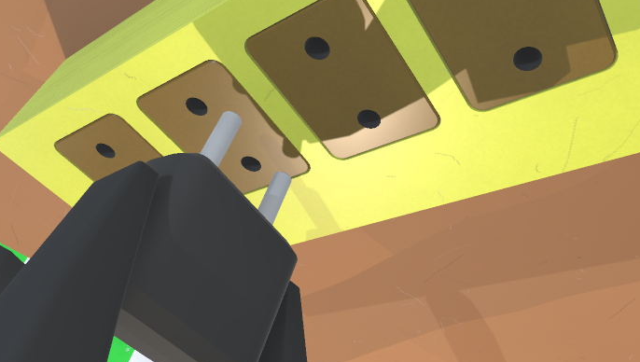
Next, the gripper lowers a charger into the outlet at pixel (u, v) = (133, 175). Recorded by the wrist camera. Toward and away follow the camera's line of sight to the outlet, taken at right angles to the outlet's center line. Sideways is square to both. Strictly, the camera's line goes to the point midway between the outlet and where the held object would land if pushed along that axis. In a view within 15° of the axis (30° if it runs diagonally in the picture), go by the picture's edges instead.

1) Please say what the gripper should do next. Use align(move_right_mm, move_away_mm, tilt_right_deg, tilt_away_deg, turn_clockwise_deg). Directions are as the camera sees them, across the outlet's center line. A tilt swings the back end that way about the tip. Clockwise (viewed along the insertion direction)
align(-22.4, 38.9, 1, -5, -4)

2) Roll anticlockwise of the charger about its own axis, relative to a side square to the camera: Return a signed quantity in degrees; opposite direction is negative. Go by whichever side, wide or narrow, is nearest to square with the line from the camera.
-35

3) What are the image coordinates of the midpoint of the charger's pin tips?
(259,148)

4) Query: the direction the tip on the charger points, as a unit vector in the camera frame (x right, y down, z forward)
[0.26, -0.78, 0.57]

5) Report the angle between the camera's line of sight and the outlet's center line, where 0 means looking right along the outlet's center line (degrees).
55°

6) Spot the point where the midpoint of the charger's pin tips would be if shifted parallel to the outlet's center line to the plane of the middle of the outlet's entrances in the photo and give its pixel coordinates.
(266,133)

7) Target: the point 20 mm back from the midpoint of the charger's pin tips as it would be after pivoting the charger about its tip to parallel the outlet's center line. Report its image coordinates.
(228,215)
